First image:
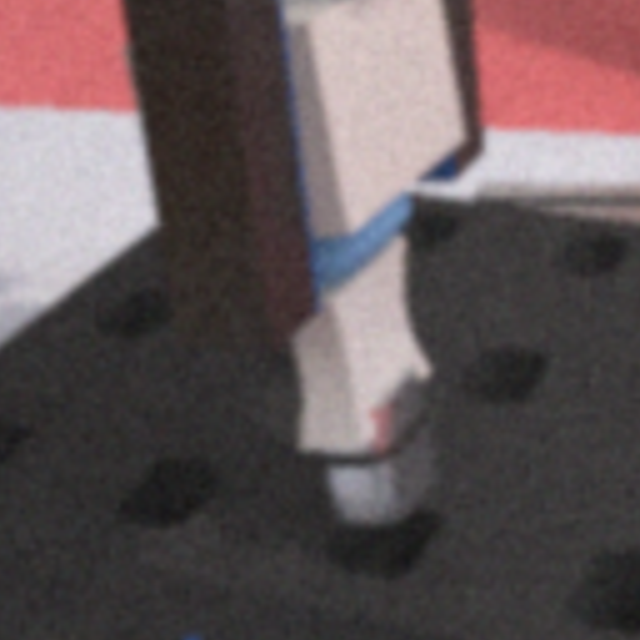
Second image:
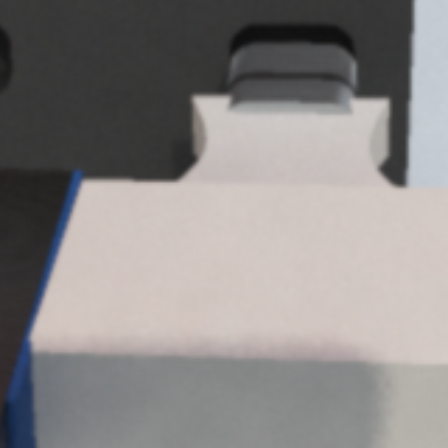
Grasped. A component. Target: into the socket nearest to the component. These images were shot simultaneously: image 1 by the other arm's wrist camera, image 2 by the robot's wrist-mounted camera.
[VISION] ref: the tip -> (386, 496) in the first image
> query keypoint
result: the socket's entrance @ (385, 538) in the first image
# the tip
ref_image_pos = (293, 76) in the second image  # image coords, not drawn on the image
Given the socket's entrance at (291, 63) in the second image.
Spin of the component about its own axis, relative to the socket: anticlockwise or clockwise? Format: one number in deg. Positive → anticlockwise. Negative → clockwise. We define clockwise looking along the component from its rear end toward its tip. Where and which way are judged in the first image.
2
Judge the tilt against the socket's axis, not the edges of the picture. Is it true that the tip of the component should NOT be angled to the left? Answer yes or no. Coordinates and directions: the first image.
no
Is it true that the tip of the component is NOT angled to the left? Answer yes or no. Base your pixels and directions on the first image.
yes
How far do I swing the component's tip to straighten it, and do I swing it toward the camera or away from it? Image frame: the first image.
8°, away from the camera
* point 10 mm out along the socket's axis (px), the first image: (384, 473)
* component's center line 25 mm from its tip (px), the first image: (350, 319)
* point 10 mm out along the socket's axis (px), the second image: (294, 86)
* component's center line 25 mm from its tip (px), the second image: (286, 183)
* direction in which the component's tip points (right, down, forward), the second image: [0.06, -0.38, 0.92]
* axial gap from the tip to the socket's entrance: 0.0065 m
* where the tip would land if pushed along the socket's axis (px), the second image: (291, 62)
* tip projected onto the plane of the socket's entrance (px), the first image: (386, 538)
